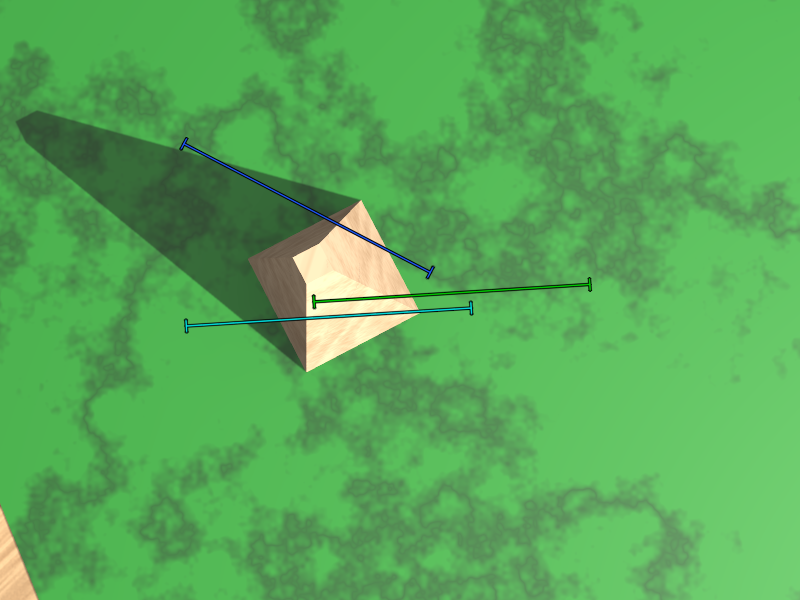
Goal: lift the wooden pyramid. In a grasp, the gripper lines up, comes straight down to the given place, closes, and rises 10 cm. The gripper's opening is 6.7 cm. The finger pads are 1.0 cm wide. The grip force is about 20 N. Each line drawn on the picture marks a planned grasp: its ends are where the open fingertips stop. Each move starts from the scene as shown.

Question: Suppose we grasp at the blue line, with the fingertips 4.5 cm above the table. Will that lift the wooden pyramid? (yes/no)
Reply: no

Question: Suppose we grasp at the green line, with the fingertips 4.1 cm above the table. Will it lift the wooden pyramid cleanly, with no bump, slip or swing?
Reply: No

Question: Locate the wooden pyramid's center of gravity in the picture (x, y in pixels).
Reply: (328, 280)
